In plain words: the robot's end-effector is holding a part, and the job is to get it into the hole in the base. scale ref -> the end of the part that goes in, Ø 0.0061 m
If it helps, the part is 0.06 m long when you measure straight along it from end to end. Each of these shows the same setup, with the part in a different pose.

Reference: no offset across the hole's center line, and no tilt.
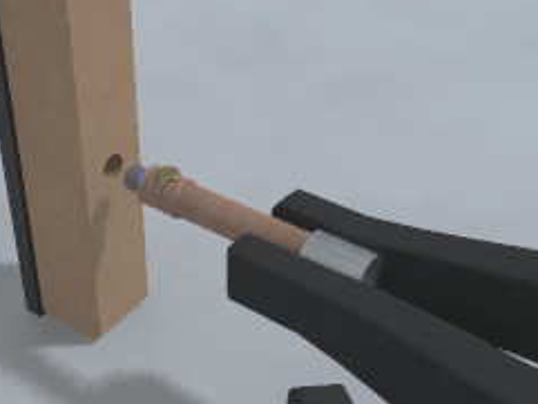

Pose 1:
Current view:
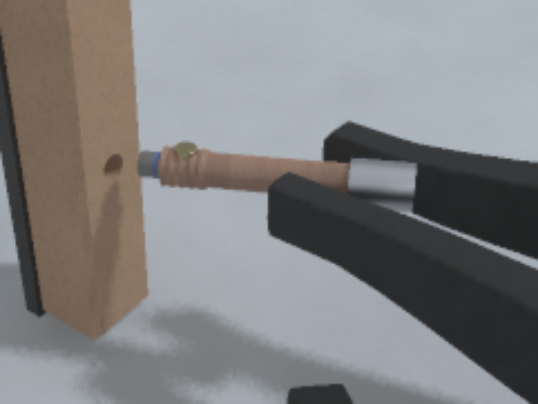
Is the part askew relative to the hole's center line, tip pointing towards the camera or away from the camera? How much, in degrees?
17.6° towards
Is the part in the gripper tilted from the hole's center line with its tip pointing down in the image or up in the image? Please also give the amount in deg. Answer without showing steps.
17.6° down
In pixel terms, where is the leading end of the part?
[140, 163]
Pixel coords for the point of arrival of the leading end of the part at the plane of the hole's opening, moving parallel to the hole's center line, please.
[121, 155]
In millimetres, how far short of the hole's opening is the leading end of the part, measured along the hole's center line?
5.9 mm

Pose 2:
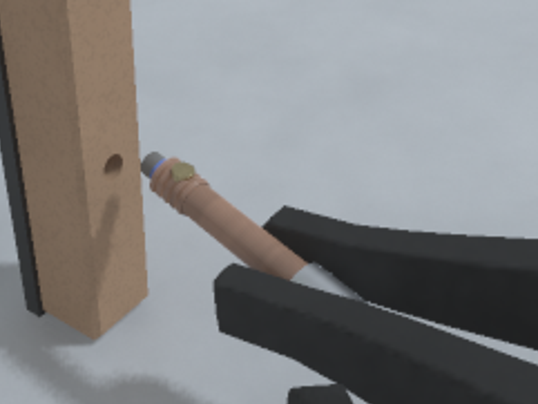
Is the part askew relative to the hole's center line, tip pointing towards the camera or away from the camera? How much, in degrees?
0.9° away
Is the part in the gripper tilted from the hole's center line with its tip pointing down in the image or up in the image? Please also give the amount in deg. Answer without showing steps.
13.4° up
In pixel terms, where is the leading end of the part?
[149, 162]
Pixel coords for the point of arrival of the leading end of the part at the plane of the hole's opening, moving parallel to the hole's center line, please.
[126, 152]
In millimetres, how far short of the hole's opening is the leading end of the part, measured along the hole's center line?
7.0 mm

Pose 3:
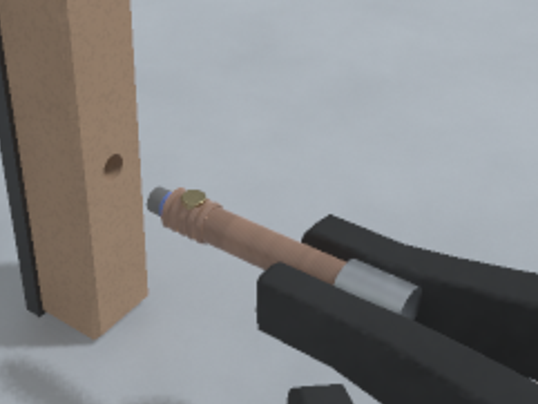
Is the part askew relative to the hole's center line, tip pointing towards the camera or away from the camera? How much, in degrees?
0.0°
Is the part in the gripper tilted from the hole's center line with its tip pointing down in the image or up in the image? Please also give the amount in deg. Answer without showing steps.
0.0°
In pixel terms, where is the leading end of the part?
[154, 198]
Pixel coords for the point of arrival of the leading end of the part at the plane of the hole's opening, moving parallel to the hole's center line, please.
[103, 175]
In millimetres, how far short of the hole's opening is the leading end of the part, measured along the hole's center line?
15.4 mm

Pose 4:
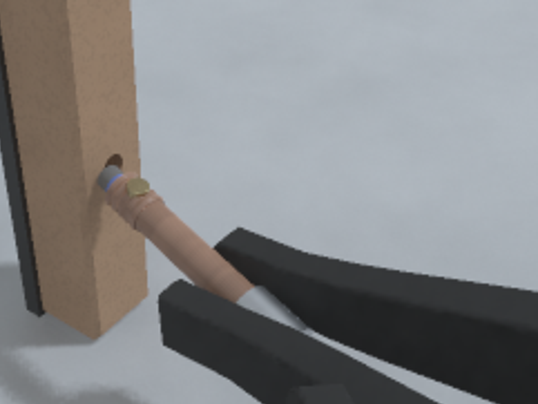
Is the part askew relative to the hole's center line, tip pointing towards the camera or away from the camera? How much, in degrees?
0.7° away
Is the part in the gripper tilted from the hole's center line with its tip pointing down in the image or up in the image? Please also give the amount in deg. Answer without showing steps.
15.7° up
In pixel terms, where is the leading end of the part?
[107, 175]
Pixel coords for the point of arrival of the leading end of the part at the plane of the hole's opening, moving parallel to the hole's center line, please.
[104, 174]
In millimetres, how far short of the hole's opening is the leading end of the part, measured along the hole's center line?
0.9 mm

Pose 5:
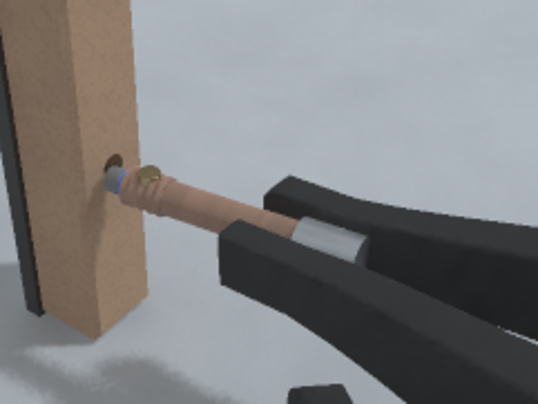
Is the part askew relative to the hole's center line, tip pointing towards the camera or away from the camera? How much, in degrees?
5.1° towards
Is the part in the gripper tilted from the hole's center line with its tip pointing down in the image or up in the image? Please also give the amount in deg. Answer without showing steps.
5.0° down
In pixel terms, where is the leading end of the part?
[110, 178]
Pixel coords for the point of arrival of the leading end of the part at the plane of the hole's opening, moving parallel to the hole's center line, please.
[103, 175]
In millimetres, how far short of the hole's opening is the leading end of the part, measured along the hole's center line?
2.1 mm

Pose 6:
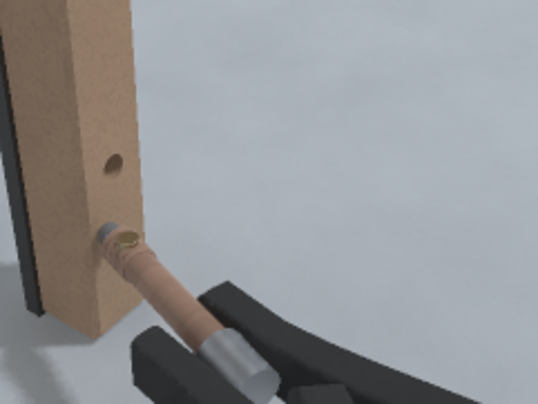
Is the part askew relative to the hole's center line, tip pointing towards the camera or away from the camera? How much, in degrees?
14.9° away
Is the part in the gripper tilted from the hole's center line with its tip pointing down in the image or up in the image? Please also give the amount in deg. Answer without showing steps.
13.5° up
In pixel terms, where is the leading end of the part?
[107, 232]
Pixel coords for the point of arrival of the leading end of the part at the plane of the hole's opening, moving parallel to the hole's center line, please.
[104, 230]
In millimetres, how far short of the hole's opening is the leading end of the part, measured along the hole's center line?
1.1 mm

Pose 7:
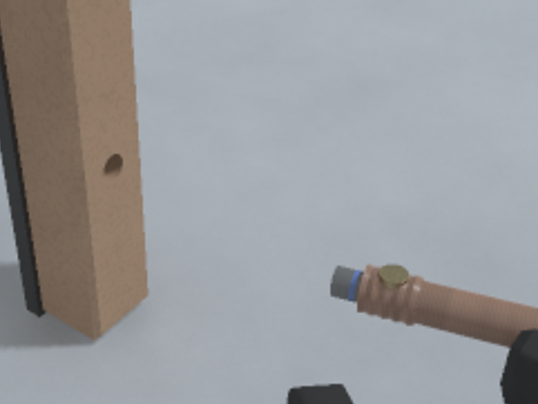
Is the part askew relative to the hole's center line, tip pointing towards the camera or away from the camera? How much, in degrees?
9.3° towards
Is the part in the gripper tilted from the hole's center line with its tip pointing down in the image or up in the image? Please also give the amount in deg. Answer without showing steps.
10.6° down
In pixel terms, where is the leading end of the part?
[334, 280]
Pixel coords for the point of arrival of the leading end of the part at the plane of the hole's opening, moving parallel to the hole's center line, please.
[103, 176]
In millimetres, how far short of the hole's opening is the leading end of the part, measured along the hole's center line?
60.0 mm
